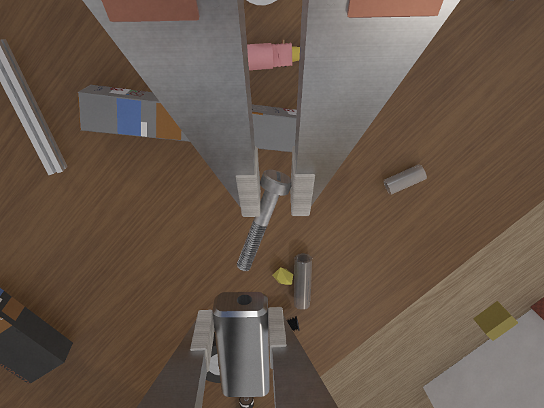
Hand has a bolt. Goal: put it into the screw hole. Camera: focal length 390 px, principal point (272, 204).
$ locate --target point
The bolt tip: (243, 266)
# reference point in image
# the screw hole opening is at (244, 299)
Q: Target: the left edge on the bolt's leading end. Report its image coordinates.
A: (236, 265)
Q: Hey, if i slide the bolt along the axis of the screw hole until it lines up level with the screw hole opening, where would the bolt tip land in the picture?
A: (246, 318)
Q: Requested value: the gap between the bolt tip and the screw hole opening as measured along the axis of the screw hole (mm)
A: 28.1 mm
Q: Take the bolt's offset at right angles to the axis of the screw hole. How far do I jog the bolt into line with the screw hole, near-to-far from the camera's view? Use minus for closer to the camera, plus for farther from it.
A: +12.0 mm
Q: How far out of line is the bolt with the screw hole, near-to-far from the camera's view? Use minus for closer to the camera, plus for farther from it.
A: -12.0 mm
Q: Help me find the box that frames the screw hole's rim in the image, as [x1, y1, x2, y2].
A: [236, 294, 251, 304]
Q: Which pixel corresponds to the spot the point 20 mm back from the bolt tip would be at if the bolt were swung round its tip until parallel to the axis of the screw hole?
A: (240, 224)
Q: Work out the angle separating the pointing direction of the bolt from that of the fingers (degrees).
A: 37°
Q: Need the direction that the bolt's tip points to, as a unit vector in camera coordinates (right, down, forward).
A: [-0.33, 0.84, 0.43]
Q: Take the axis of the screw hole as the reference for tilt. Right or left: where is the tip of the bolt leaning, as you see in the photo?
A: left
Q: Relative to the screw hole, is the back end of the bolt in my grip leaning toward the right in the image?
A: Yes
